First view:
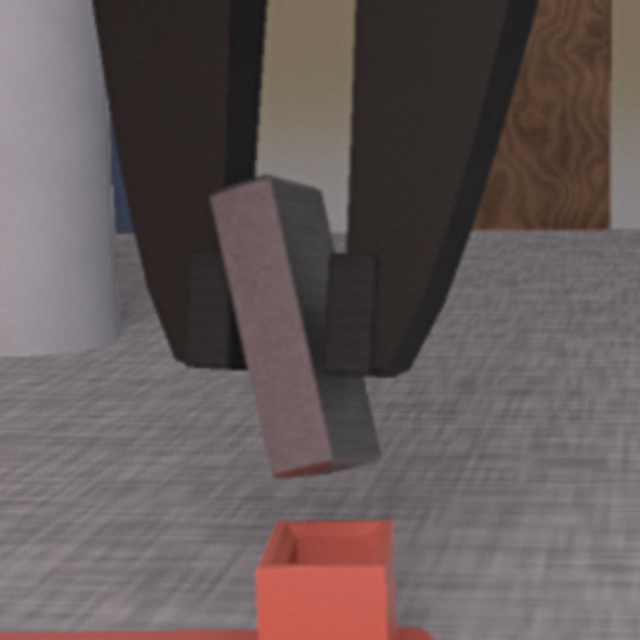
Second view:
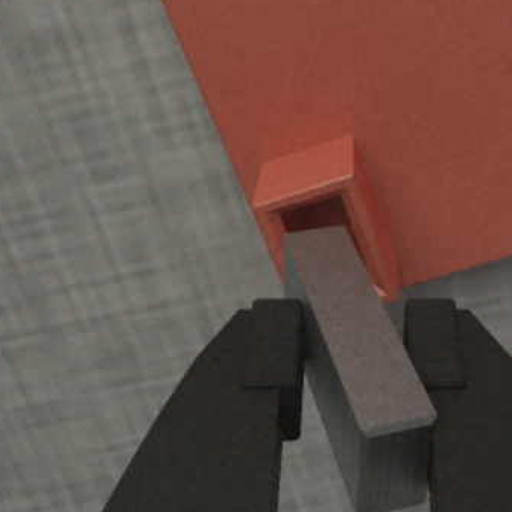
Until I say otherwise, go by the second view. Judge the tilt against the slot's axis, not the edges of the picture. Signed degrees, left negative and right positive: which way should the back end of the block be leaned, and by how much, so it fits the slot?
-17.6°

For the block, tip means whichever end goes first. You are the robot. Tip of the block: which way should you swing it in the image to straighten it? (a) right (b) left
a

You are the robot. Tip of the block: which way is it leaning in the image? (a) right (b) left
b

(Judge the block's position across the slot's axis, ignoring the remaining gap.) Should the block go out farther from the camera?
Yes

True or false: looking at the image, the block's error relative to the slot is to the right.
False

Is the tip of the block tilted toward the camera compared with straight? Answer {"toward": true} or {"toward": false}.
{"toward": true}

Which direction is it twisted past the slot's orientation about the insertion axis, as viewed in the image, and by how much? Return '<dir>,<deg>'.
clockwise,18.9

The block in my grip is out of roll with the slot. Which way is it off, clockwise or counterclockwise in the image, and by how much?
Clockwise, by 18.9°.

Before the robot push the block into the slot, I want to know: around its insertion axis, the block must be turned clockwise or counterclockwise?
Counterclockwise
